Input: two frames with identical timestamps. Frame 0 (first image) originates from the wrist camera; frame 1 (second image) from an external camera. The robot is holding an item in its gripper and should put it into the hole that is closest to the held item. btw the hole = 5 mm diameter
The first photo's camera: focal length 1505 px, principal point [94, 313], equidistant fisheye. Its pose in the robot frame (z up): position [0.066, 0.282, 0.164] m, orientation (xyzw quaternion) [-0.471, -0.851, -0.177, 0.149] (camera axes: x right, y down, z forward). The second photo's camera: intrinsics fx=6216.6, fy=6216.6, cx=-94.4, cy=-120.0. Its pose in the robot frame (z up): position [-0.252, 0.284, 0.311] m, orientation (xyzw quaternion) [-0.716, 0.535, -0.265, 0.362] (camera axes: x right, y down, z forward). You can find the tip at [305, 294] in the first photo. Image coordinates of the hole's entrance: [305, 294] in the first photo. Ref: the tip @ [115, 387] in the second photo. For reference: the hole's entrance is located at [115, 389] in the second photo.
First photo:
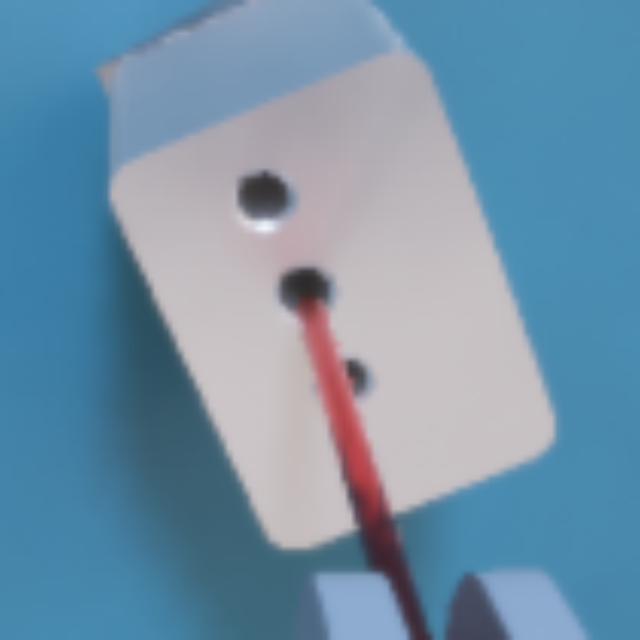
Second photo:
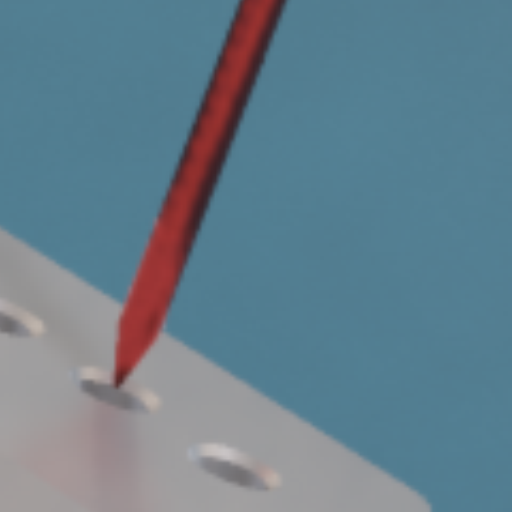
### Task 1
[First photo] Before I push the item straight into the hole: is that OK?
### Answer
Yes. It's lined up and straight, so push it straight in.
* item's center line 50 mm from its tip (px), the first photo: [390, 576]
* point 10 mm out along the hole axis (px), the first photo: [318, 335]
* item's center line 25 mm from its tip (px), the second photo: [248, 40]
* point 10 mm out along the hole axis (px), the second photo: [167, 252]
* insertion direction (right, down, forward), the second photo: [-0.33, 0.91, 0.26]
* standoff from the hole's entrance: 0.2 mm
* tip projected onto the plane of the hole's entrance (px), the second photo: [115, 389]
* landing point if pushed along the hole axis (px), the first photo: [305, 294]
